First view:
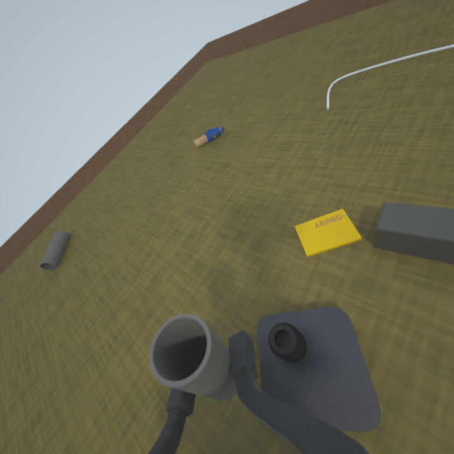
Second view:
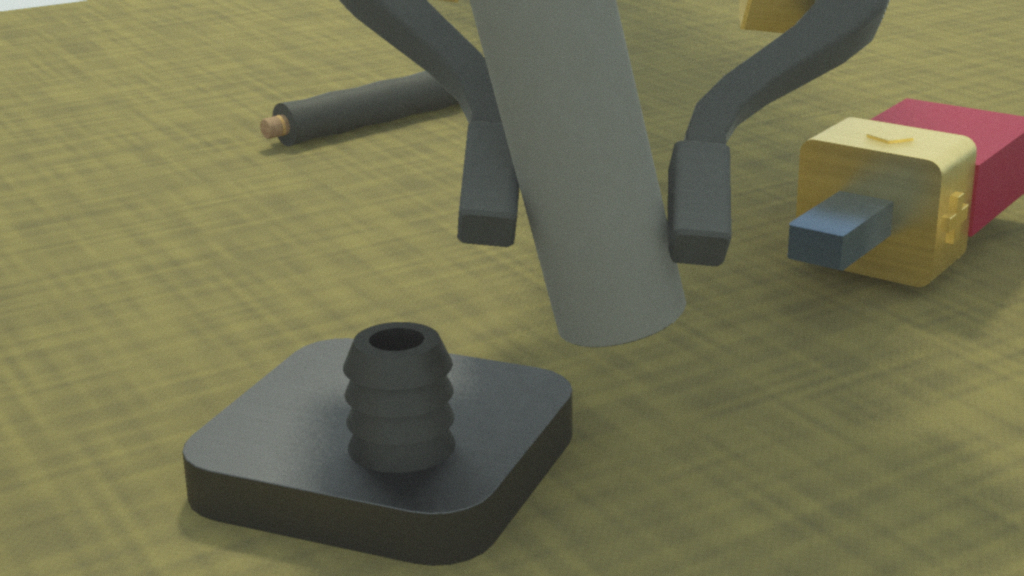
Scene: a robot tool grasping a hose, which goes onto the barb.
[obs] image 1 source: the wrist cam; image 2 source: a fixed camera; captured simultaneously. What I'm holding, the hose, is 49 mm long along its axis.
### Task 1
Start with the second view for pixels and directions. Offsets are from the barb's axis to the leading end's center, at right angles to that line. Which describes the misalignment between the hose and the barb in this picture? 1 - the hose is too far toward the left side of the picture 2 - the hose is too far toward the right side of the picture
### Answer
2

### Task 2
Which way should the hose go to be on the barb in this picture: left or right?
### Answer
left

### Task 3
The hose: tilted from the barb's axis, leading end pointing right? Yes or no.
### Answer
yes

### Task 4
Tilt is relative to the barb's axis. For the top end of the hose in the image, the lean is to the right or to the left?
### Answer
left

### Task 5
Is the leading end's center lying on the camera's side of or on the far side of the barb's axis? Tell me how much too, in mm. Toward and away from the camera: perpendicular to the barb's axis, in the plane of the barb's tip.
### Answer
far side, 0.7 mm

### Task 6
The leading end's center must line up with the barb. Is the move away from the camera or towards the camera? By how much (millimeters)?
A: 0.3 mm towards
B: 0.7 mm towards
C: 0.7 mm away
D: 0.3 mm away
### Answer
B
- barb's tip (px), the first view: (282, 338)
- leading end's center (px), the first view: (222, 374)
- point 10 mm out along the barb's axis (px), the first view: (276, 334)
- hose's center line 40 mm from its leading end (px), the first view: (190, 354)
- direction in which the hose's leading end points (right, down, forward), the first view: [0.22, 0.65, 0.72]
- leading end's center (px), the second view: (622, 317)
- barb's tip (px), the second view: (396, 339)
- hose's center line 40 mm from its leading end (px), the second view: (550, 31)
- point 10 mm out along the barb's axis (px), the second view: (393, 270)
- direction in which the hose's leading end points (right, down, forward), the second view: [0.25, 0.90, 0.37]
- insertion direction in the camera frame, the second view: [0.01, 0.92, 0.39]
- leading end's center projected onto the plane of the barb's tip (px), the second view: (621, 333)
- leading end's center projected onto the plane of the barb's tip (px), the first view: (224, 375)

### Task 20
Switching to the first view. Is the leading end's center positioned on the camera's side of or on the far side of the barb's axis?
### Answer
far side

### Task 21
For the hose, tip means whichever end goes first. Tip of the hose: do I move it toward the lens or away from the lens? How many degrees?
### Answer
Toward the lens, 11°

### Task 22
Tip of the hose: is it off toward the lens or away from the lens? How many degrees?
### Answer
Away from the lens, 11°
